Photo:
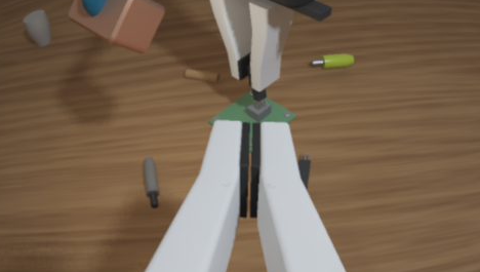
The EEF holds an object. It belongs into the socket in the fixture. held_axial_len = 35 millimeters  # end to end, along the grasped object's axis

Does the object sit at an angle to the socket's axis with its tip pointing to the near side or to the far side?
Near side
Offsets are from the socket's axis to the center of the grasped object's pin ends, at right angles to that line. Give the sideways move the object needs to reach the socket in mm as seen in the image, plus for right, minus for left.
-1.8 mm
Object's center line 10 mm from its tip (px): (259, 95)
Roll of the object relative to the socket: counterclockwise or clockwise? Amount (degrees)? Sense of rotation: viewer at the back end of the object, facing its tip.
Unclear from this view: probably between 14° clockwise and 31° counterclockwise. I'd look again from closer, or from another side.
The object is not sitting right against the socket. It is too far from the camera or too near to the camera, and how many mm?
Too near to the camera, by 4.3 mm.
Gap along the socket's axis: 2.6 mm
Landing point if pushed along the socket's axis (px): (261, 109)
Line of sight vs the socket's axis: 47°
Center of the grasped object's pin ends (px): (261, 107)
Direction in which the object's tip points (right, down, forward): [0.14, 0.83, 0.54]
